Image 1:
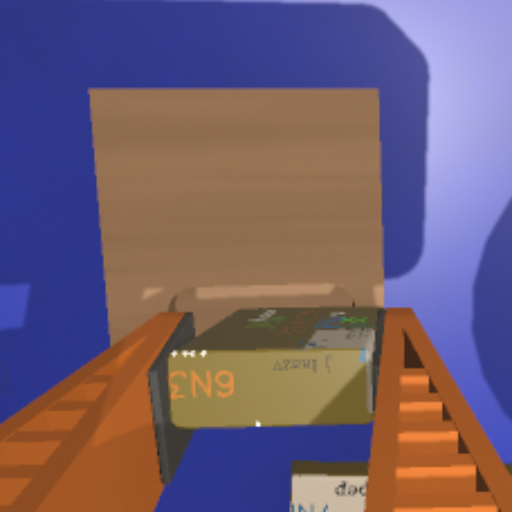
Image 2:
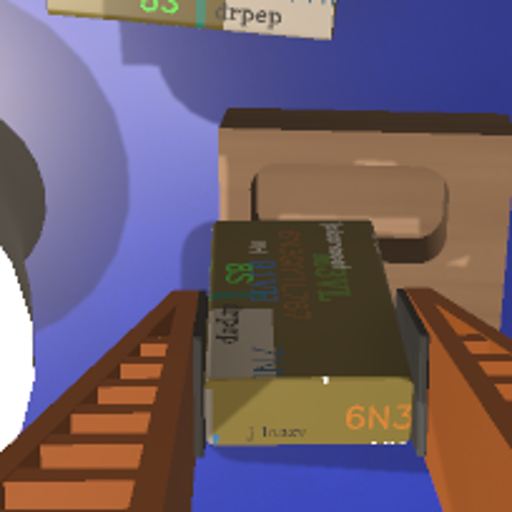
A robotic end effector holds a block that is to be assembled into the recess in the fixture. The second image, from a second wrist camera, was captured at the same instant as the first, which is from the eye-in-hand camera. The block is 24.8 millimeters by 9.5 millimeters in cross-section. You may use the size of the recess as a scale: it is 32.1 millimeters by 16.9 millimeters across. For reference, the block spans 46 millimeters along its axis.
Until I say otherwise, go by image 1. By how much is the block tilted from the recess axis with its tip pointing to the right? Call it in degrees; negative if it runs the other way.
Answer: +6
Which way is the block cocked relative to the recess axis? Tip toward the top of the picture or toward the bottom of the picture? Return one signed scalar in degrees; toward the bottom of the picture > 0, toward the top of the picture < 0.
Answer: +3
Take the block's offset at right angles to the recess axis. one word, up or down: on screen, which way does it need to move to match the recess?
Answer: down
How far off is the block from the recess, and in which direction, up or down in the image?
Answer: 1.6 mm up
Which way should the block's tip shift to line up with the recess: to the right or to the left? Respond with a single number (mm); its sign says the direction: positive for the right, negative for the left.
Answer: -8.3
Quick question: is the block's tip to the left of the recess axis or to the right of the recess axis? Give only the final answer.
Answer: Right
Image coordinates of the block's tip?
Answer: (312, 335)
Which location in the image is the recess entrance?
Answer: (263, 333)
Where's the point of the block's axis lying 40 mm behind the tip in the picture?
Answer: (278, 379)
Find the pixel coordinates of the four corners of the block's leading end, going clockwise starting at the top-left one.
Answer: (234, 308), (386, 305), (388, 362), (237, 365)
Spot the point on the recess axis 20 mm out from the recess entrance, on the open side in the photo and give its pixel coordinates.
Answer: (259, 357)
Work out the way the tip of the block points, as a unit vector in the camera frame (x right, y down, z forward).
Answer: [-0.05, -0.16, 0.99]
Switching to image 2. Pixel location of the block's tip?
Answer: (292, 247)
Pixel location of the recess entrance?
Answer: (348, 213)
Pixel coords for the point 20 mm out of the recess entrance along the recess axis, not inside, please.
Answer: (344, 260)
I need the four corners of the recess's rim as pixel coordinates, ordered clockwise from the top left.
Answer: (250, 161), (450, 167), (444, 265), (250, 257)
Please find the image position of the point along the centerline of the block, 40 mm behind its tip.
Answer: (306, 385)
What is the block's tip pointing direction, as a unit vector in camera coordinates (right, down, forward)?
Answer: [0.00, -0.42, 0.91]
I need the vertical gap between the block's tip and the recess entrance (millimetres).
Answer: 11.8 mm
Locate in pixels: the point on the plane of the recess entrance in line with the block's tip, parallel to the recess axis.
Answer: (297, 220)
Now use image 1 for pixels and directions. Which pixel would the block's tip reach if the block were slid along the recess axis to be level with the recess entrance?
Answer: (311, 322)
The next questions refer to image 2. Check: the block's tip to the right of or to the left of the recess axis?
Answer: Left
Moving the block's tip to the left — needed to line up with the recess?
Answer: No
